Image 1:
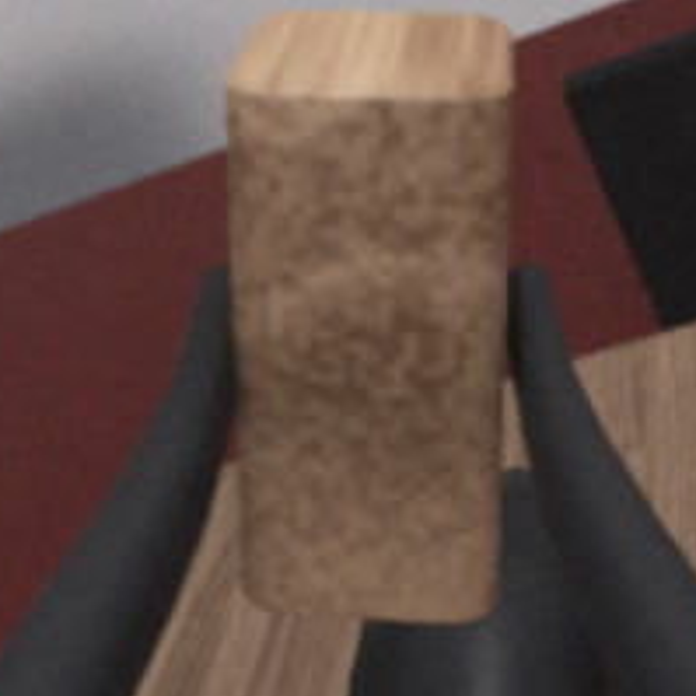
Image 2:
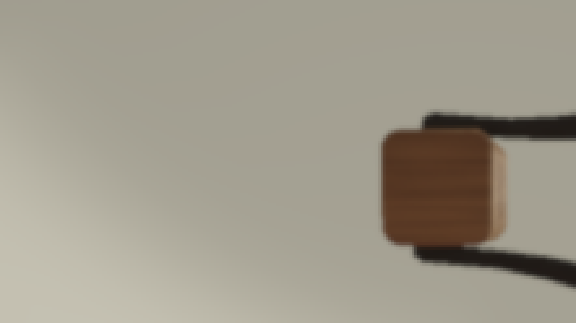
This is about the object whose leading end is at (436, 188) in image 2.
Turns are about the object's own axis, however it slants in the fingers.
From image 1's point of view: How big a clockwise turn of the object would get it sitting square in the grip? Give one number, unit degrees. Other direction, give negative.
-5

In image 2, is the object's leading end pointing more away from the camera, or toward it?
toward

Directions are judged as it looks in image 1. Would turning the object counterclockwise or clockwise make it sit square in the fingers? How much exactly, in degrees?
counterclockwise, 5 degrees

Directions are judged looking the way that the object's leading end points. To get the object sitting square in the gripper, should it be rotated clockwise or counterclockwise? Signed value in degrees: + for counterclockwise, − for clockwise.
5

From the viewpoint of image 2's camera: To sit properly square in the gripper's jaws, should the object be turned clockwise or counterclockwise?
clockwise
